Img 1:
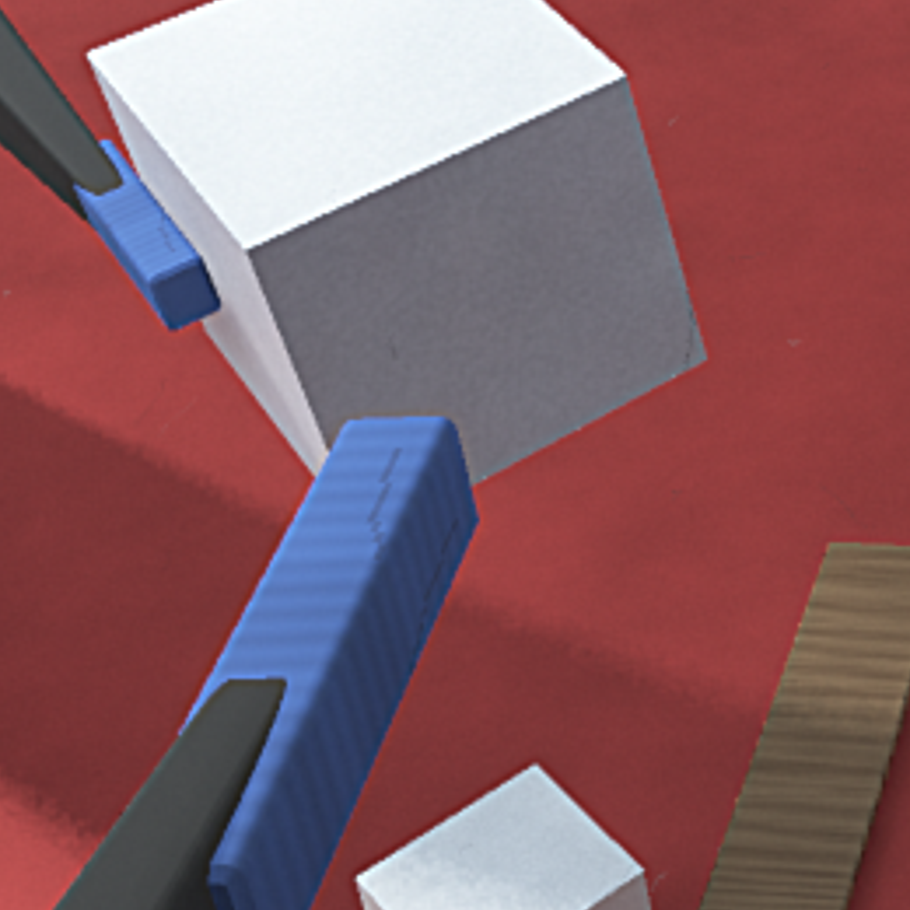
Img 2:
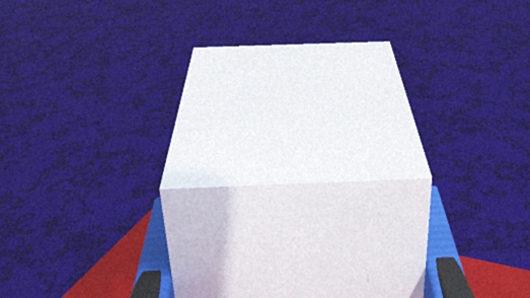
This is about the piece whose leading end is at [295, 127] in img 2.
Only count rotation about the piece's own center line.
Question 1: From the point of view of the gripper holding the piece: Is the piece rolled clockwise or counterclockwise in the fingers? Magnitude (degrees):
0°
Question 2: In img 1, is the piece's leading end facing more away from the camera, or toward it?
toward
